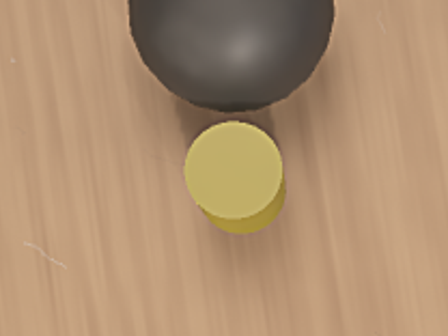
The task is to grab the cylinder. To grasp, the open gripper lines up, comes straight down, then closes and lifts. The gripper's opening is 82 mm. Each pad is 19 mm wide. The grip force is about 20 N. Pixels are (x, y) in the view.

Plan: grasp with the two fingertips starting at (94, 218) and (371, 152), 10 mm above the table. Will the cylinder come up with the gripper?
Yes.
